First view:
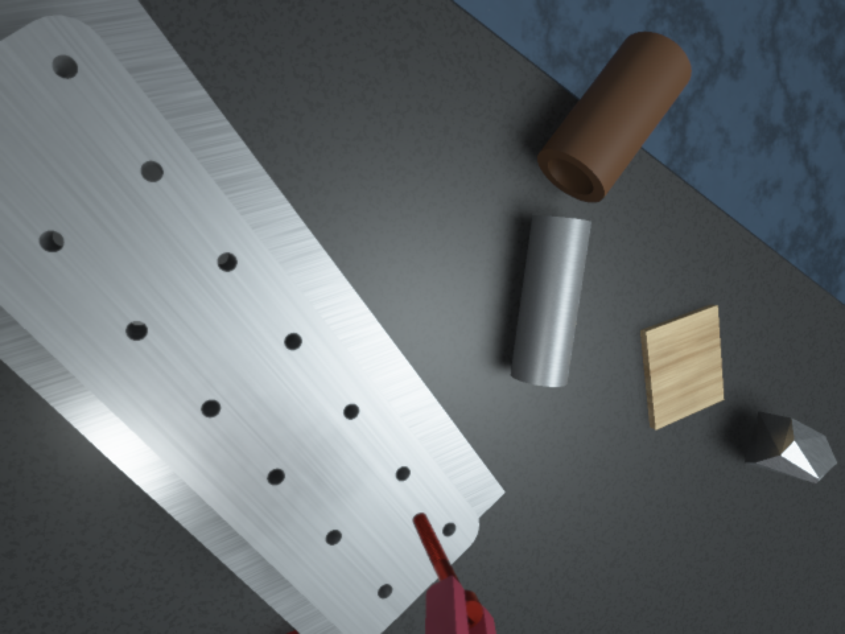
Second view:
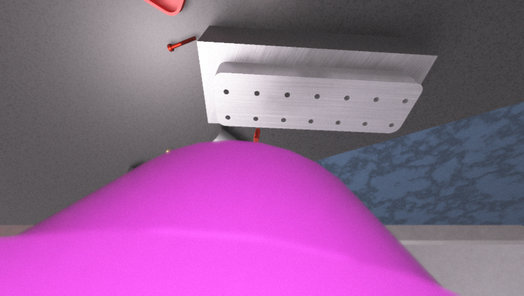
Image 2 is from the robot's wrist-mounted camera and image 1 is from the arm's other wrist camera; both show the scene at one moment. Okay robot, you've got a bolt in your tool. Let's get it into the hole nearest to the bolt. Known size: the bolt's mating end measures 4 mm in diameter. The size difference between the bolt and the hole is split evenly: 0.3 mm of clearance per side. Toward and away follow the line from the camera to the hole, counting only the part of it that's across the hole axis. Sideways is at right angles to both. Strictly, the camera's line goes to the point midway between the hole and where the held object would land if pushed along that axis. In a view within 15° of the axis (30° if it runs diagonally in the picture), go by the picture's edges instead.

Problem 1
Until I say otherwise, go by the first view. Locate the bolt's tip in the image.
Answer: [419, 518]
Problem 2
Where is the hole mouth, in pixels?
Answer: [403, 473]
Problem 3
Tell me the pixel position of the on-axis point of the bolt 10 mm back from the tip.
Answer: [432, 545]
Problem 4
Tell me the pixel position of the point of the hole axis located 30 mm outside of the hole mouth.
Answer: [449, 524]
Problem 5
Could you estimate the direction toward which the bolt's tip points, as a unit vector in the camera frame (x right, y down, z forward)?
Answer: [-0.30, -0.33, 0.89]
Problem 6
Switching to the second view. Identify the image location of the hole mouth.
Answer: [255, 118]
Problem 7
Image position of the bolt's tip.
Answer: [258, 130]
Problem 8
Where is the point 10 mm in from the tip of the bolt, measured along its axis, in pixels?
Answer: [256, 136]
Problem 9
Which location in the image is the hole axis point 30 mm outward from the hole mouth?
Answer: [255, 139]
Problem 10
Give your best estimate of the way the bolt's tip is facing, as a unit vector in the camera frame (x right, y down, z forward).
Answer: [0.07, -0.52, 0.85]
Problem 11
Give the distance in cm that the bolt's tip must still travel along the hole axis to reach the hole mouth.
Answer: 2.31 cm
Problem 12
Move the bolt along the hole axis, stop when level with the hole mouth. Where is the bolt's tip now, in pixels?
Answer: [258, 114]
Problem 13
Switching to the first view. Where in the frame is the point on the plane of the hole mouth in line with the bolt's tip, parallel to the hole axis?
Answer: [386, 479]
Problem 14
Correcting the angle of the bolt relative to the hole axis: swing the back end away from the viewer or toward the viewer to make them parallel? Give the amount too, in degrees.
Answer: toward, 4°
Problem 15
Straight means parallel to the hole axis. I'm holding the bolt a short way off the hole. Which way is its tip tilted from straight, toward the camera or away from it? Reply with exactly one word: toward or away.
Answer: toward
